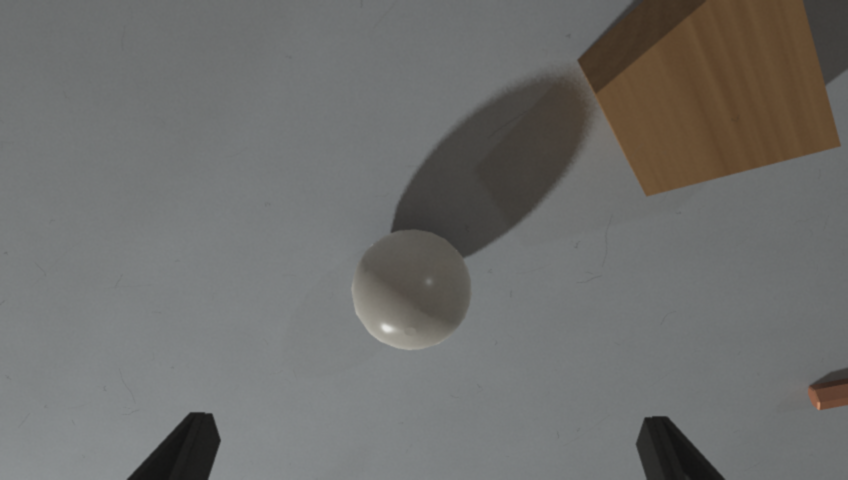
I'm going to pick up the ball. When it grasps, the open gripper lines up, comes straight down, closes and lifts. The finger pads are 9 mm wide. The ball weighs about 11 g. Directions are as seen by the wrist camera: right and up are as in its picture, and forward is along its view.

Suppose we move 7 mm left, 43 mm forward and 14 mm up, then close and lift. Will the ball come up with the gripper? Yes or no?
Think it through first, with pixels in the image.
Open fingertips: [243, 332] and [561, 334]
Their height above the table: 20 mm
Way in: clear.
The fingers overlap it by 10 mm from their tips.
They meet a corner or a slope.
That's too steep for friction to hold.
Answer: No

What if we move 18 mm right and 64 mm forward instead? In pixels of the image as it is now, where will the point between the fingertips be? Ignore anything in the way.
[481, 366]
